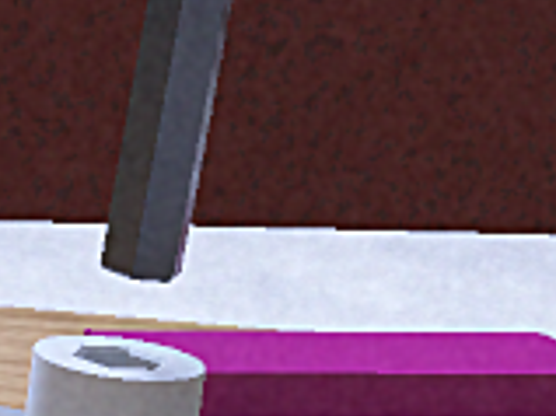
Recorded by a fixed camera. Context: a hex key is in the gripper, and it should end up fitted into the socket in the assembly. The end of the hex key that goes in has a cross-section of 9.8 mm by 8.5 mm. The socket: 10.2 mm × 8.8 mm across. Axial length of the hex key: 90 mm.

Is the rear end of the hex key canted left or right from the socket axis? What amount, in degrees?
2.9° right

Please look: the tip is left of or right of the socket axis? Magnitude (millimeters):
1.1 mm right

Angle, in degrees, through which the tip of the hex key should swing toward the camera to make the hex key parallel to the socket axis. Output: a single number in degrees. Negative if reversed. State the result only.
0.9

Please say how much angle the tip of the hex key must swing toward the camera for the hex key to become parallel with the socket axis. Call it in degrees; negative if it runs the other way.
0.9

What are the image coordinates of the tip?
[139, 272]

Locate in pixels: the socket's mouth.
[119, 357]

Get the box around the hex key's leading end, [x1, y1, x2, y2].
[105, 263, 173, 282]

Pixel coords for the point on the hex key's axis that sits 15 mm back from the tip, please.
[163, 145]

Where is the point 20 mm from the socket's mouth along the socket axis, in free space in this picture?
[141, 188]

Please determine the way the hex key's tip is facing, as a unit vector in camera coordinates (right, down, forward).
[-0.14, 0.96, 0.26]

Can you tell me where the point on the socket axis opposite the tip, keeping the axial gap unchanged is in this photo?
[130, 271]

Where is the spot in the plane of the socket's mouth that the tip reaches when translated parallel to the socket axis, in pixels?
[128, 358]

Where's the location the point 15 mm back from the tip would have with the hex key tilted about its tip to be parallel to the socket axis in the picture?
[156, 144]
